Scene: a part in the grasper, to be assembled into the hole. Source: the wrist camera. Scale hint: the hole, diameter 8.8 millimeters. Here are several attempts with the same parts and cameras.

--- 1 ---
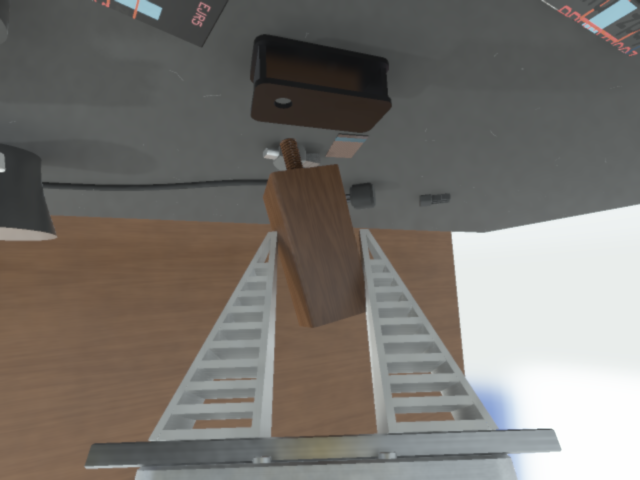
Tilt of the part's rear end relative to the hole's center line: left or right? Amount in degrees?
right, 12°
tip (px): (287, 142)

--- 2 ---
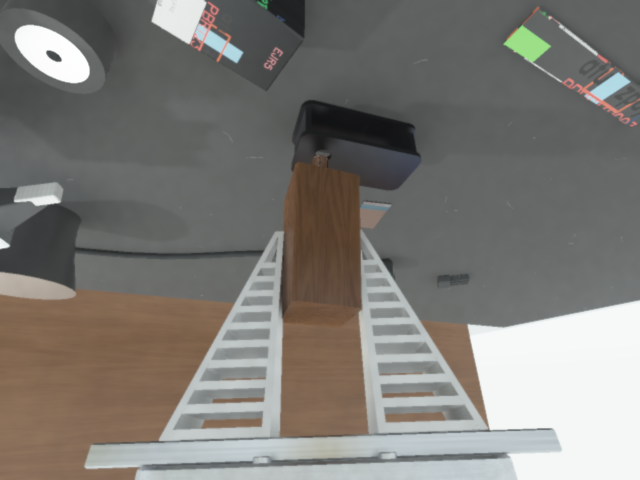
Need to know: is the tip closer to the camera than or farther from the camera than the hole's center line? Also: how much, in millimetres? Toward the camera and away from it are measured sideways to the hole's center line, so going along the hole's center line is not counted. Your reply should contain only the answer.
0 mm
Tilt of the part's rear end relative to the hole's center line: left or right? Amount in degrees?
left, 1°
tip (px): (320, 160)

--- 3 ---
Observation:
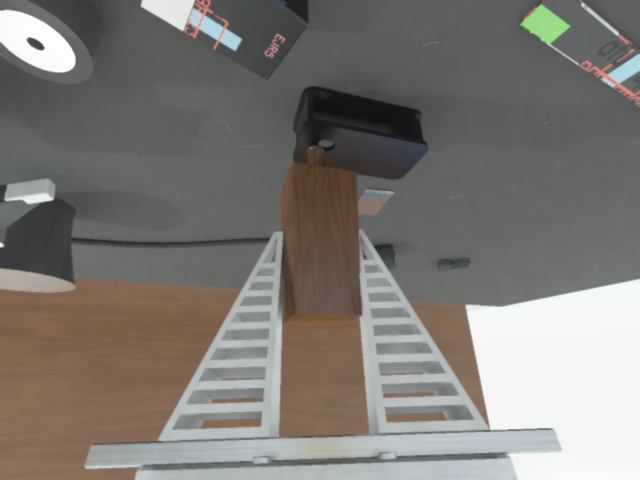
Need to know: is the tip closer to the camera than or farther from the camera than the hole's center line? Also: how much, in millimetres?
farther, 1 mm
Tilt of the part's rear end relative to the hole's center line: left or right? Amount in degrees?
0°
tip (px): (315, 150)

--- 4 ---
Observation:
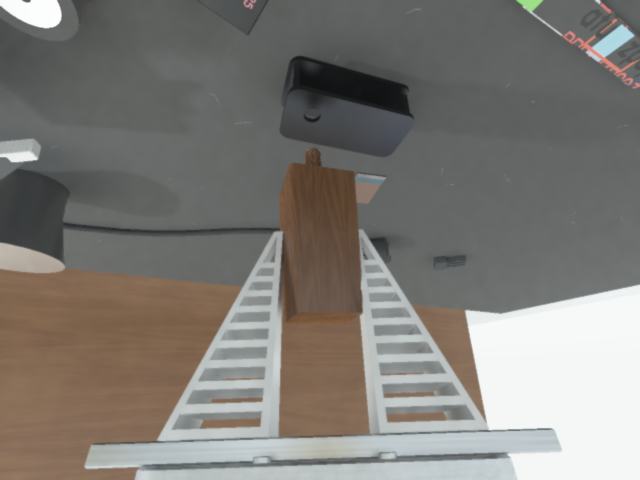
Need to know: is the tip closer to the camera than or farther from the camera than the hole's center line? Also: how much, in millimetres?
farther, 8 mm
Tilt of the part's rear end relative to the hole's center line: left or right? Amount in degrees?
right, 3°
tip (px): (312, 152)

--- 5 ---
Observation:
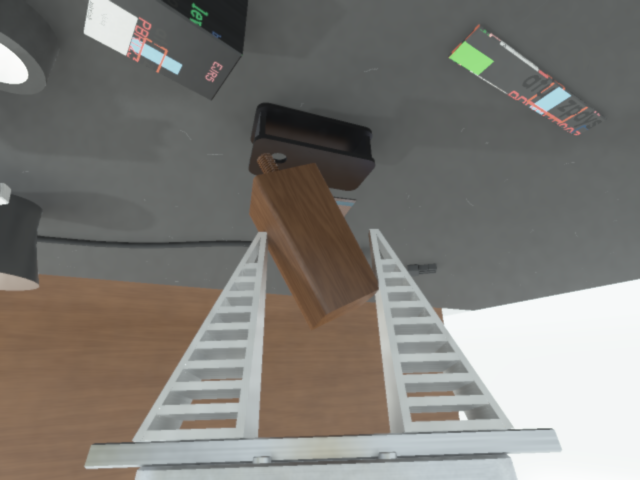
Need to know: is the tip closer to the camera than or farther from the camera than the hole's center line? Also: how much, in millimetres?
closer, 9 mm
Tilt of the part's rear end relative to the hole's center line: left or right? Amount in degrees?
right, 25°
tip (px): (264, 158)

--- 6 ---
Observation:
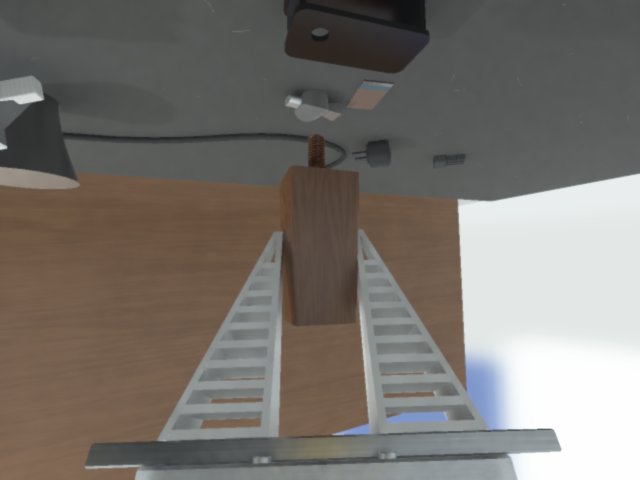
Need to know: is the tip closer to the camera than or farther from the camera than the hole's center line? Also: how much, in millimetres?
farther, 2 mm
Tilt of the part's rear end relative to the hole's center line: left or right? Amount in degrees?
left, 1°
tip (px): (316, 137)
